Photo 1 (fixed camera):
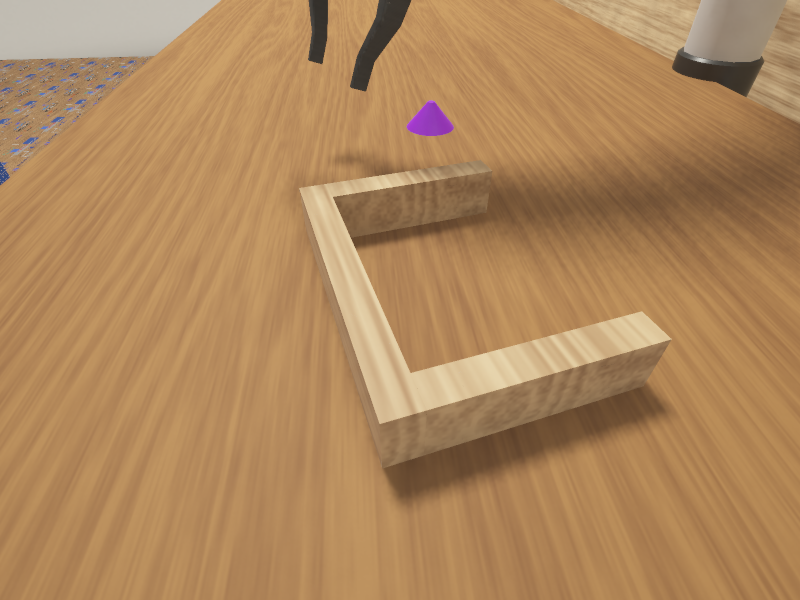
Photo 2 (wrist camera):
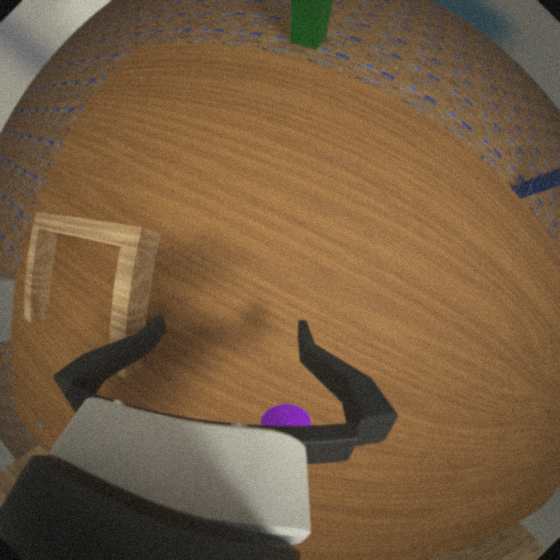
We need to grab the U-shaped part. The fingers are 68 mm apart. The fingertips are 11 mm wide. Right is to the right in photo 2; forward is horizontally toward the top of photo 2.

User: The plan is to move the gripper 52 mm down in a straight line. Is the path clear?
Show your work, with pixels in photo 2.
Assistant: Path of the gripper's tip: (227, 327) to (244, 312)
Height above the table: 65 mm to 14 mm
Nothing is in the way.
Answer: Yes.
